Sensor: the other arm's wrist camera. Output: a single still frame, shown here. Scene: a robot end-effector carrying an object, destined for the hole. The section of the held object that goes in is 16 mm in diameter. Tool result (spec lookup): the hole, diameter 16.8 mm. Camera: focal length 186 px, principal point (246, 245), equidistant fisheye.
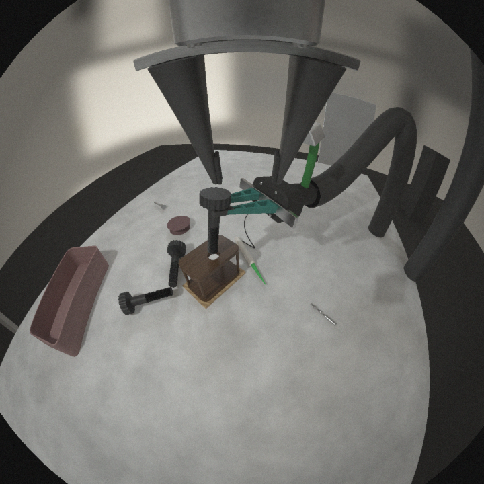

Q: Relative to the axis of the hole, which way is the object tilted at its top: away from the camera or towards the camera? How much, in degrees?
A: 2° away
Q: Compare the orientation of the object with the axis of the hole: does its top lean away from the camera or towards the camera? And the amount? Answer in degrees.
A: 2° away
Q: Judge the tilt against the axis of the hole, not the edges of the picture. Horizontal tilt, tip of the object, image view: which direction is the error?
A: Left
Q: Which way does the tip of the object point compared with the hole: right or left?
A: Left
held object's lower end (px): (212, 251)
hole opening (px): (213, 255)
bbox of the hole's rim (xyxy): [208, 251, 219, 259]
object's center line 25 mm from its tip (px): (213, 237)
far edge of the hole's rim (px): (212, 251)
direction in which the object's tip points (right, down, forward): [-0.14, 0.76, 0.64]
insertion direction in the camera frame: [0.00, 0.72, 0.69]
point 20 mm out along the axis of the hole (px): (211, 245)
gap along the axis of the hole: 7.6 mm
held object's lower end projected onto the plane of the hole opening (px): (213, 254)
